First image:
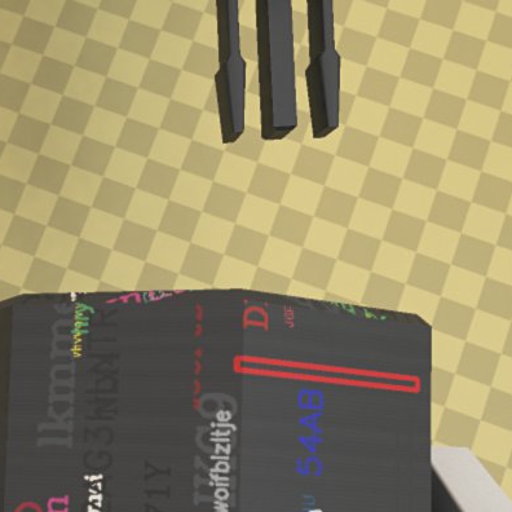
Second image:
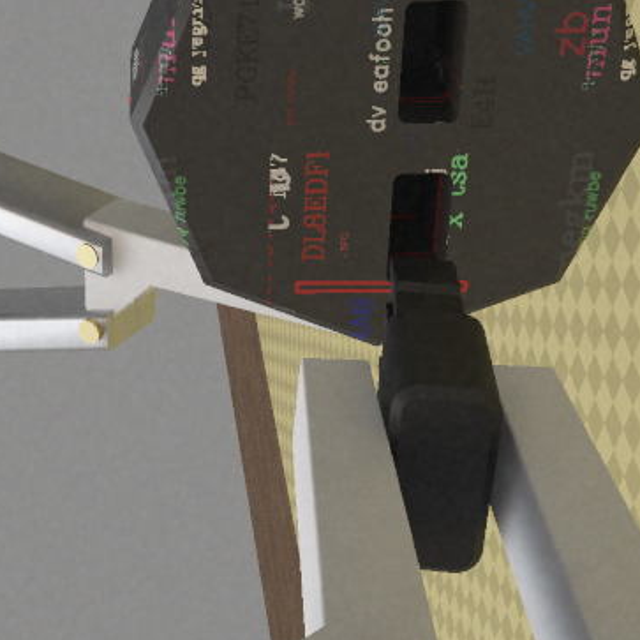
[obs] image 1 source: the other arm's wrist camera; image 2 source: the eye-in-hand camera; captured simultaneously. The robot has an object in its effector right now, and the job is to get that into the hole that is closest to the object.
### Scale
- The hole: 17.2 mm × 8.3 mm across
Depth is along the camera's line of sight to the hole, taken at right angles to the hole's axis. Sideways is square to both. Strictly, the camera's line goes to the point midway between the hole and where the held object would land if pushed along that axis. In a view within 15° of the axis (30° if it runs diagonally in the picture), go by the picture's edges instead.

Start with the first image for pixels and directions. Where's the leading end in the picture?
[279, 135]

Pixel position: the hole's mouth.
[282, 343]

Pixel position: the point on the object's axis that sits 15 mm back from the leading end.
[274, 33]

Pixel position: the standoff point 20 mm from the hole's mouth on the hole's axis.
[284, 211]

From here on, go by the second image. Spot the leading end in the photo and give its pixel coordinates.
[416, 315]

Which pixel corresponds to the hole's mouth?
[419, 229]

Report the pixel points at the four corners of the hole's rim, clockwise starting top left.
[393, 173], [454, 172], [444, 283], [385, 284]

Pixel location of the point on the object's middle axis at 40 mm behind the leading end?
[435, 470]

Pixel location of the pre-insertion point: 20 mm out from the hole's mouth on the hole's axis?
[442, 295]

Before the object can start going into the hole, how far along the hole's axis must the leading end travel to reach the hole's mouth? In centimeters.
2.99 cm

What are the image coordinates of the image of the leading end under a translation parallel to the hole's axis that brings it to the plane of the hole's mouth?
[383, 213]

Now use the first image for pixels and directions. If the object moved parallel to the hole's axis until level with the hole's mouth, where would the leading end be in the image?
[275, 337]

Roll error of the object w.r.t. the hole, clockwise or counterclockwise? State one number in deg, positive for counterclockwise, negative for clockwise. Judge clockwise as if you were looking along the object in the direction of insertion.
-3

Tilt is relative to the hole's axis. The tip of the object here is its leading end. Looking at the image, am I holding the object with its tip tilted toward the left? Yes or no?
No

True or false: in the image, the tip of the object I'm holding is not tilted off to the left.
True

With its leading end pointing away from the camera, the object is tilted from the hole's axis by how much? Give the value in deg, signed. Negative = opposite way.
+7

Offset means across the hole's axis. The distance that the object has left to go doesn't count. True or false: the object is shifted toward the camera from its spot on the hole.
True

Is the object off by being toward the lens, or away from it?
Toward the lens, 5.6 mm.
